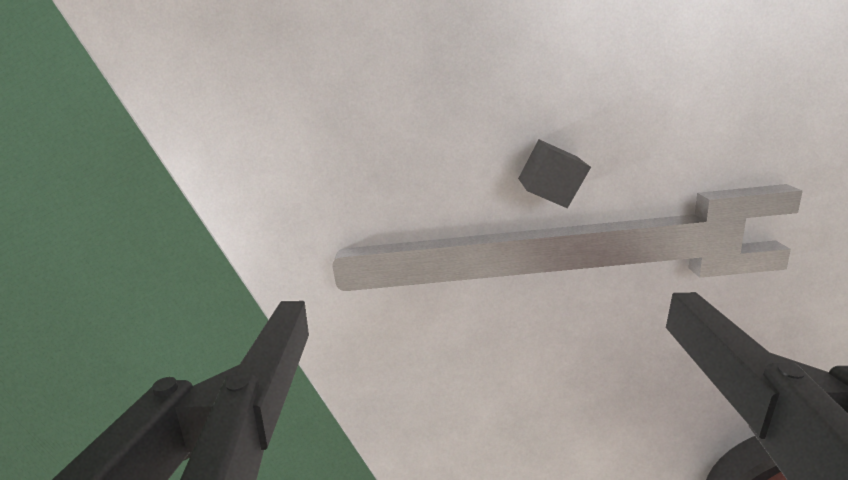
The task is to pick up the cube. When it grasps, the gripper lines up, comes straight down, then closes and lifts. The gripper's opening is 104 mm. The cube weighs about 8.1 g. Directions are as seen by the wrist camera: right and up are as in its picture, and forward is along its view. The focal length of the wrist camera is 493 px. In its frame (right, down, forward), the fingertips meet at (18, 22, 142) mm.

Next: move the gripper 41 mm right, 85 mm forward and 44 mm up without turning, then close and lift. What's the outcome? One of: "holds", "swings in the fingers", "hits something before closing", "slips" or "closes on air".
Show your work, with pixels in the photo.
Open fingertips: (439, 194) and (665, 189)
Their height above the table: 14 mm
Way in: clear.
The fingers overlap it by 7 mm from their tips.
Width at the pads: 23 mm
Once gripped, the pads press on it about 10° from head-on.
Weight: about 8.1 g
Center of mass: (552, 173), 8 mm horizontally from the middle of where it's gripped
The pads can hold that.
Answer: holds
